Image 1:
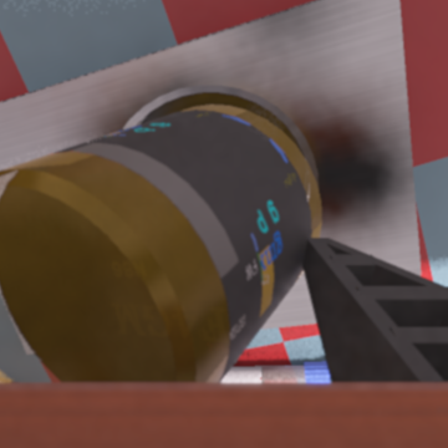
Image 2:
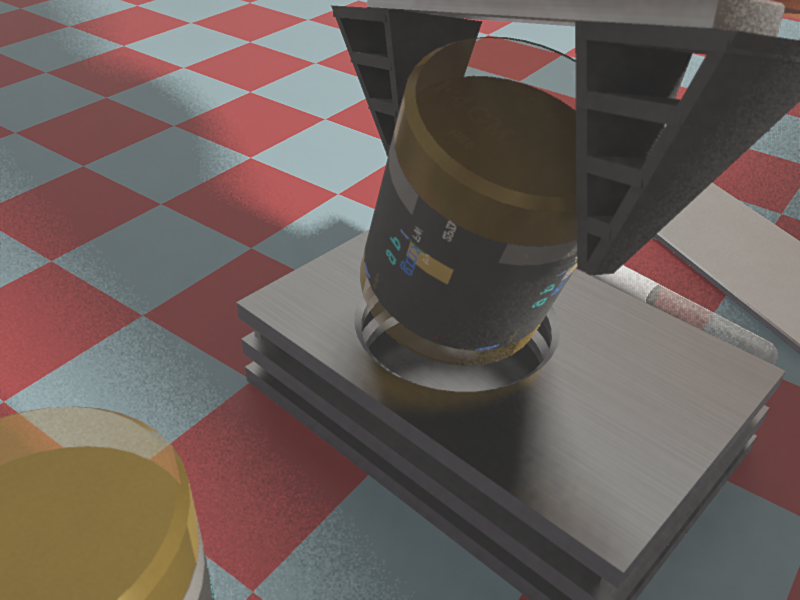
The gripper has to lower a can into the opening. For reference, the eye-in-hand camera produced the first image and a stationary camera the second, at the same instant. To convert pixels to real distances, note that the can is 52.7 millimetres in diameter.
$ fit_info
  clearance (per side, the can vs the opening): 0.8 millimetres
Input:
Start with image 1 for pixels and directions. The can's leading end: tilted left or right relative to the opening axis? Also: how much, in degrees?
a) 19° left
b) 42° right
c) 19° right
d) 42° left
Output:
c

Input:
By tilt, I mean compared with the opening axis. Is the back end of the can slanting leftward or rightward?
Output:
It slants leftward.

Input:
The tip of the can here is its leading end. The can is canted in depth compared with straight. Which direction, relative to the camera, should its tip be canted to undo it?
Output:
Away from the camera

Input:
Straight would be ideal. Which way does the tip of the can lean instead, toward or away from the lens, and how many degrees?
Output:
Toward the lens, 4°

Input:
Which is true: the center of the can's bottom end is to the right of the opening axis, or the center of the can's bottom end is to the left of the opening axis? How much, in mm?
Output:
right, 4.2 mm

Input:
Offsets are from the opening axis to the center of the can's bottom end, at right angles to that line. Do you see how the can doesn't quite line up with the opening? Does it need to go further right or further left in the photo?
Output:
It needs to go further left.
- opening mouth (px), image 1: (205, 196)
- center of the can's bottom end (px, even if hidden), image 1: (218, 209)
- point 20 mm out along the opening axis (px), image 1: (196, 223)
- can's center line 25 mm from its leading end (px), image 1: (170, 243)
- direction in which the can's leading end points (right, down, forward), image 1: [0.56, -0.38, 0.73]
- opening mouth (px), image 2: (456, 319)
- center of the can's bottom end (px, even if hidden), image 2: (451, 287)
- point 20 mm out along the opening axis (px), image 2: (461, 261)
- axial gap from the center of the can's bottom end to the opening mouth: 8.3 mm
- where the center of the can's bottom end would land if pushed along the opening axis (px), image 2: (449, 310)
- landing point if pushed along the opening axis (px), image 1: (221, 198)

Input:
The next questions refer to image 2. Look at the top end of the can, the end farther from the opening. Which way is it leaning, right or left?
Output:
Right
